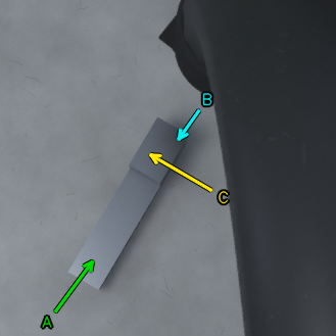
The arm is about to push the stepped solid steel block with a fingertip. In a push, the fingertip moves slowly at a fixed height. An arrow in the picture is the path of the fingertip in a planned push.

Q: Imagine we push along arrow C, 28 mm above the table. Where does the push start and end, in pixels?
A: From (211, 190) to (151, 155)

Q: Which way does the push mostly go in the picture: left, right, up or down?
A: left

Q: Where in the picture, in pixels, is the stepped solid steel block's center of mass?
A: (137, 190)

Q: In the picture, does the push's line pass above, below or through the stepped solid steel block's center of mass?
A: Above it

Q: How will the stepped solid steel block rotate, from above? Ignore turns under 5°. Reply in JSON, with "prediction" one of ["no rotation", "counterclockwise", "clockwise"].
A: {"prediction": "counterclockwise"}
